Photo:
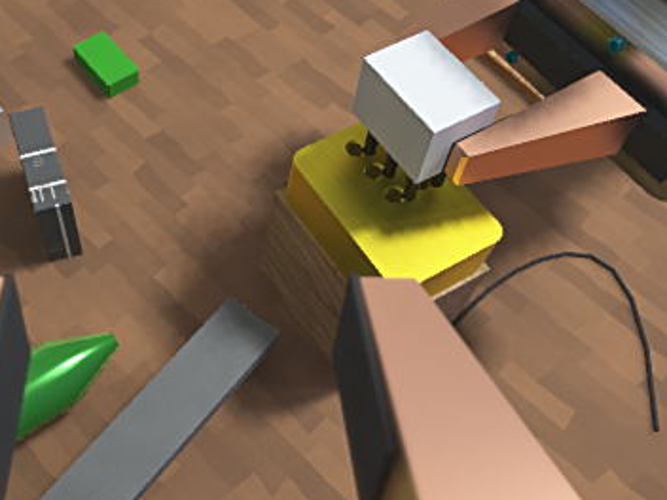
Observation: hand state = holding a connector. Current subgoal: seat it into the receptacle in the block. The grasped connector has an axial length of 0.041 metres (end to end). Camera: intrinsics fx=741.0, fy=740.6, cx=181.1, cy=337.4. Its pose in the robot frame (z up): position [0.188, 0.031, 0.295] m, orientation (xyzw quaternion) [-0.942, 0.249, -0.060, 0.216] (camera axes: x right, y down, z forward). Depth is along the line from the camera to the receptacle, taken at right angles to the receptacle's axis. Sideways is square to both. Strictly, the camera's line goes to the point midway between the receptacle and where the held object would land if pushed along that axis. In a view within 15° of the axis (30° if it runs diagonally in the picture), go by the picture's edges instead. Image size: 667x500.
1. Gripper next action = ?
Tilt the connector's top 3.5° right, pivoting on its lower end. Move the connector 5.0 mm left and 0.7 mm away from the camera. Then guide it straight in.
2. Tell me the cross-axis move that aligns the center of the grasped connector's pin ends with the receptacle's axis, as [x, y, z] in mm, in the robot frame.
[-2.4, 4.4, 0.0]
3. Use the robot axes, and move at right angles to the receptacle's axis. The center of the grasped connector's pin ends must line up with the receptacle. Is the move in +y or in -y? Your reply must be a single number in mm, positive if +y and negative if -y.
4.4
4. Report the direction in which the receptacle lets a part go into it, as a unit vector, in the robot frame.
[0.00, 0.00, -1.00]
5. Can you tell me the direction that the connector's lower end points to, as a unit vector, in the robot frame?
[0.03, -0.05, -1.00]
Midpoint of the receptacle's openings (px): [388, 164]
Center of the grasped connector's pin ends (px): [402, 166]
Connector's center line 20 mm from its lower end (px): [415, 127]
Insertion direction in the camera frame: [0.00, 0.44, 0.90]
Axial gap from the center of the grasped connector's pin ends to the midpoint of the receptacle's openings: 2.2 mm
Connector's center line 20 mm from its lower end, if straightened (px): [418, 128]
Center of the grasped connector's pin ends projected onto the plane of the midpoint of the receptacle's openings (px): [400, 170]
